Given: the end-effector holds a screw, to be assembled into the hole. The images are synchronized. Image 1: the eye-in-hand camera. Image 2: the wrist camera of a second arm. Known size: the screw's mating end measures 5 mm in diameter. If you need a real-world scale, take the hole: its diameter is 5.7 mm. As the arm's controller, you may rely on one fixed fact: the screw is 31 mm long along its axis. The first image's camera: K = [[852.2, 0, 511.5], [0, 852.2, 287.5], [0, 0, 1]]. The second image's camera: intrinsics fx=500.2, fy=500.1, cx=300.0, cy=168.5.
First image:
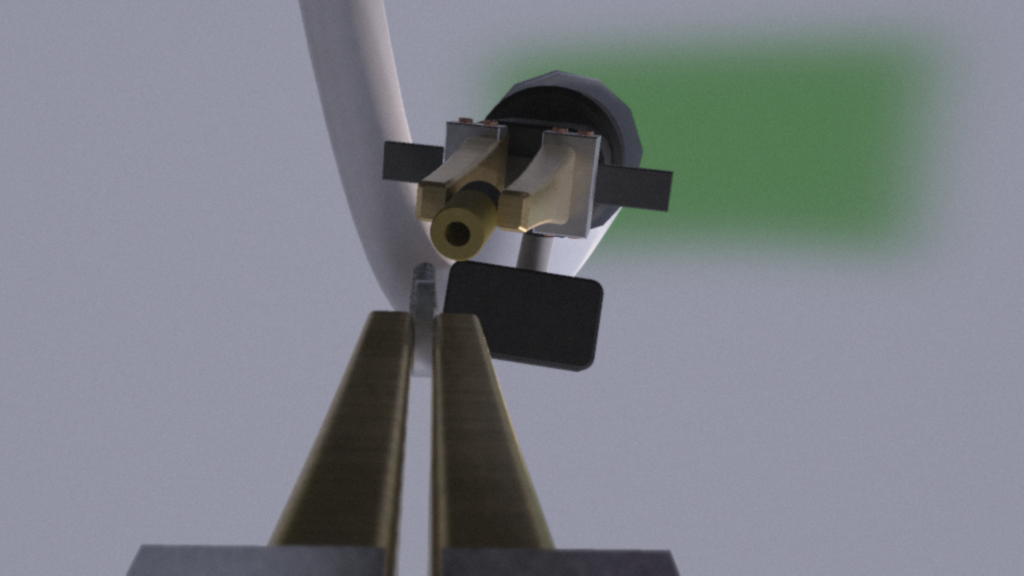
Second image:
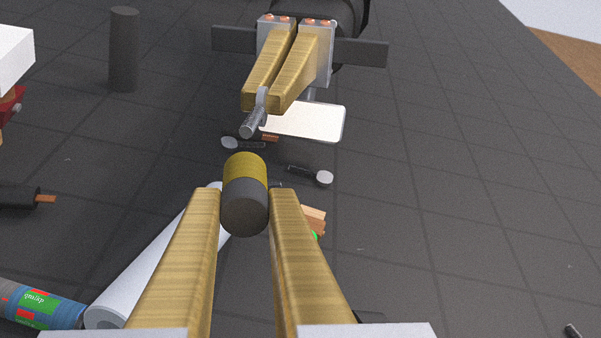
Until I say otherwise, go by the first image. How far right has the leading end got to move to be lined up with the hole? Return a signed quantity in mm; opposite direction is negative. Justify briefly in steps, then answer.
Leading end at (425, 274), hole at (457, 234)
Gap along the axis ≈ 26.8 mm
Pushed straight in, it lands at (457, 234)
Its miss has a component of 0.0 px left
Scale that way ≈ 4.58 px/mm
Offset = 0.0 / 4.58 = 0.0 mm
=> 0.0
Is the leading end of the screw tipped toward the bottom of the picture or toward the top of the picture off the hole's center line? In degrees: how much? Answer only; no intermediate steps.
up, 1°
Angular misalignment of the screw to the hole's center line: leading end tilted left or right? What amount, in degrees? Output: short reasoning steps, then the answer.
Leading end at (425, 274)
30 mm back along its center line: (422, 341)
If it were straight, that would be at (375, 337)
The difference has a component of 45.4 px right
At about 6.38 px/mm, that's 45.4 / 6.38 = 7.1 mm
Its back end leans asin(7.1 / 30) = 14° that way, so its leading end points left
=> left, 14°
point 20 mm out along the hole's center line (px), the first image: (434, 262)
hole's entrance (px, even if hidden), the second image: (245, 170)
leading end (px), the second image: (245, 132)
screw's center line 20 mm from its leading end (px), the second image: (258, 111)
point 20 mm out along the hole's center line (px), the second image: (245, 141)
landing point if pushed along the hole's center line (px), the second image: (245, 170)
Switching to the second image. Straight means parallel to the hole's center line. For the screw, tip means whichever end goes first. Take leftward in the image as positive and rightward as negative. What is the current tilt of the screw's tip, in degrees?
14°
